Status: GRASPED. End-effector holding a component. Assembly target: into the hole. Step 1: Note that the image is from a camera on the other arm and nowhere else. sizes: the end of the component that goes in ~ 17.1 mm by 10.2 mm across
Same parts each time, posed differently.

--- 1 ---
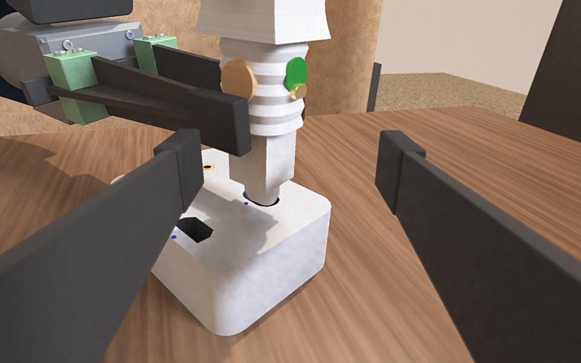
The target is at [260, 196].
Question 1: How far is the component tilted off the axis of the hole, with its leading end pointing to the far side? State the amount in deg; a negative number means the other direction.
0

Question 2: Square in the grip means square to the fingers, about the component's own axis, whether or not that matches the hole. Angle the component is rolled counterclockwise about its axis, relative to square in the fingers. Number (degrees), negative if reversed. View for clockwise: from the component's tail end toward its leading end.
0

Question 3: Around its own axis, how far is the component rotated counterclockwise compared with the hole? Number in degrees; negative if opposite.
7

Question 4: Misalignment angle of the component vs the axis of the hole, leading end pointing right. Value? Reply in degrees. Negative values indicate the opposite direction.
0

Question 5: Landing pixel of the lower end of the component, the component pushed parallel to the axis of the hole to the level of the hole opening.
[261, 214]

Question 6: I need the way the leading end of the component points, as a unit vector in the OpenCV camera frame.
[-0.05, 0.89, 0.46]

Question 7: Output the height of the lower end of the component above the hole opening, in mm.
8.4

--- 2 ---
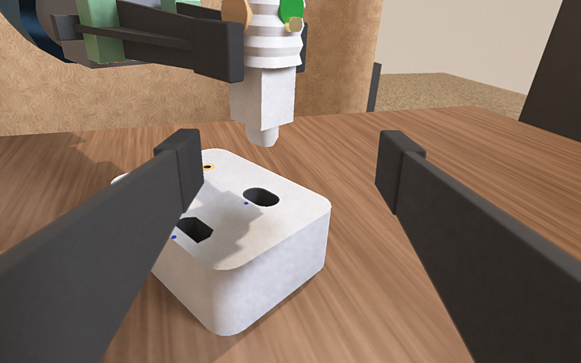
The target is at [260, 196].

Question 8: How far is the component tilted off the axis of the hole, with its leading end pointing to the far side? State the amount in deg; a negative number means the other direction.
0

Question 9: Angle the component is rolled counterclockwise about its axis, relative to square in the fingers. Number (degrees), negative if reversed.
0

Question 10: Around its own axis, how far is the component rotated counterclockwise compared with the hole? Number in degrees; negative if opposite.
0

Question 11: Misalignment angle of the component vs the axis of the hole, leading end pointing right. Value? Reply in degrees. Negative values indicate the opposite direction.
0

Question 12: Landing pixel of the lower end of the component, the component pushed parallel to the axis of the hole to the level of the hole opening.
[260, 196]

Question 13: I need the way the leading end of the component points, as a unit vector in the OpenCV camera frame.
[-0.05, 0.89, 0.46]

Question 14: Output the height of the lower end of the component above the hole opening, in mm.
29.2

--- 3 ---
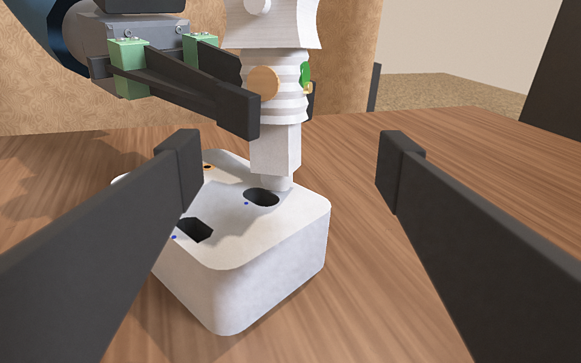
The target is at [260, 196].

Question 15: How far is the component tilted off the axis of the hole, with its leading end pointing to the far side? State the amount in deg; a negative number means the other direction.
-8

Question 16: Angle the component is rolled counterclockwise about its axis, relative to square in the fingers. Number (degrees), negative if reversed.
24

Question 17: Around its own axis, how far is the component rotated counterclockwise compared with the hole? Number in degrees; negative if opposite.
23

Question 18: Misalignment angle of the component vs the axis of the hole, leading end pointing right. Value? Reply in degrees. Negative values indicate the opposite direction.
3

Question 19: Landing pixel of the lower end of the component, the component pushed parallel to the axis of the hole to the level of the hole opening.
[276, 189]

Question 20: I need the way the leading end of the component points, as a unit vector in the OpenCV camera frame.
[0.01, 0.94, 0.33]

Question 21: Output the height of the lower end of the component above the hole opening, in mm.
1.0

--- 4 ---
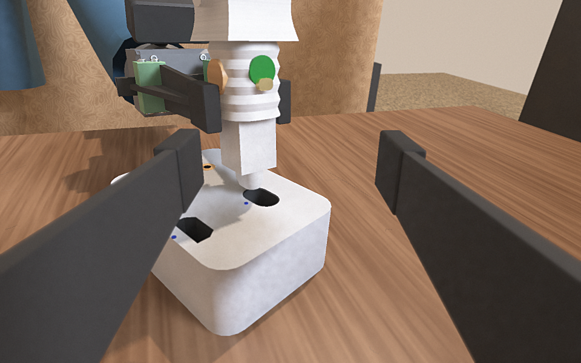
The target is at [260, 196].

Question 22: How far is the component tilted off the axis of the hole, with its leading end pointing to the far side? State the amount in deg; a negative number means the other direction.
-6

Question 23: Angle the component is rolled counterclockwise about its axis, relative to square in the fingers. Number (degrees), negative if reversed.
6

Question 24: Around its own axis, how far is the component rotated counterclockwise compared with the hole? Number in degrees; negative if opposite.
-10

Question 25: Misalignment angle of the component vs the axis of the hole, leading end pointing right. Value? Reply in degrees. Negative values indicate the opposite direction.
2

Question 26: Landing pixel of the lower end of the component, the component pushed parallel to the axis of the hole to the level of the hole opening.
[249, 191]

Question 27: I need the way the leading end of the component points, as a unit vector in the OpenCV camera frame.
[0.00, 0.93, 0.37]

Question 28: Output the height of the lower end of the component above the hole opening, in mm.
3.8

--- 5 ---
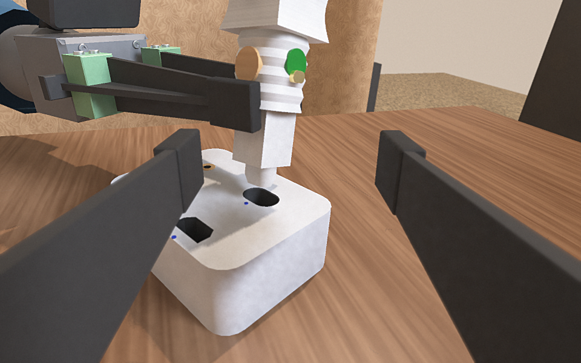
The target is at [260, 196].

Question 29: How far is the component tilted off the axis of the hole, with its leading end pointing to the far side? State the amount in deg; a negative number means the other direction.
-15

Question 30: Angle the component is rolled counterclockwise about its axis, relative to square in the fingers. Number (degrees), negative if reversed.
-12

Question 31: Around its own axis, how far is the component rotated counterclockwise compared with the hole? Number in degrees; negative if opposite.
0

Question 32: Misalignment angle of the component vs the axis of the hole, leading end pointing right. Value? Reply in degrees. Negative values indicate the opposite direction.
-5

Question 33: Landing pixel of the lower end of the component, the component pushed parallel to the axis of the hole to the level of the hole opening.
[259, 198]

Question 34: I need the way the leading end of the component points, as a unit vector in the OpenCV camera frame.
[-0.12, 0.97, 0.21]

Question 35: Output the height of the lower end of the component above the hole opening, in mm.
8.1

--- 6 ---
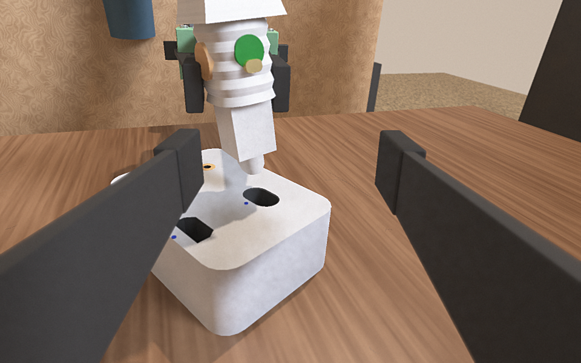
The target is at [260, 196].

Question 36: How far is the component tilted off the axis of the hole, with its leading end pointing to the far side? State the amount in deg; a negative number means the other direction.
-1

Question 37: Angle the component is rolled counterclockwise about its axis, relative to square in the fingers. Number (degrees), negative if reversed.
22

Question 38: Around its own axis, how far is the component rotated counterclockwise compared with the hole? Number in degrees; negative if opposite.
-14

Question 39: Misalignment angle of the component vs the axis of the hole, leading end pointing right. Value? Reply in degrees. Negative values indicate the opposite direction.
8

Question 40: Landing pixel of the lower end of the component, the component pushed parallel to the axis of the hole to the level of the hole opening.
[251, 191]

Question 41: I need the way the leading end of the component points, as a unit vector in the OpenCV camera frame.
[0.09, 0.89, 0.45]

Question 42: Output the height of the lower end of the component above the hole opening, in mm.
12.6

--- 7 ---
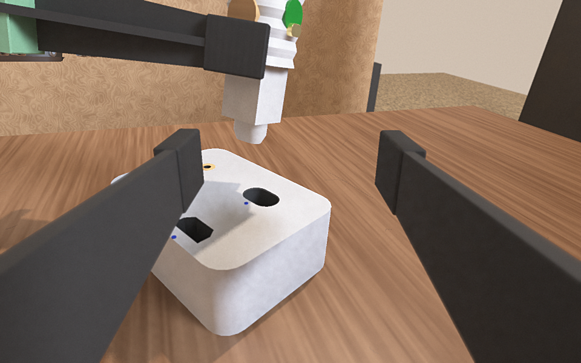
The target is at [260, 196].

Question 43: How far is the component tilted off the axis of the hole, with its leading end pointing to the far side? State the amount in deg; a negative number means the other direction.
-7

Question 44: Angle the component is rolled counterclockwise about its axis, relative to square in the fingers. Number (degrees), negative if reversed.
-28

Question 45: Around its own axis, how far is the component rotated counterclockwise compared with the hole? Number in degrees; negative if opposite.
9

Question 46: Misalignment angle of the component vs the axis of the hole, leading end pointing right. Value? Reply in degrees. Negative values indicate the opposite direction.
-7

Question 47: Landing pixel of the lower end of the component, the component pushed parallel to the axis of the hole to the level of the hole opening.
[248, 189]

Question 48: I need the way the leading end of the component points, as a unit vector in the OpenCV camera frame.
[-0.16, 0.93, 0.33]

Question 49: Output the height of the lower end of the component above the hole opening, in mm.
27.1
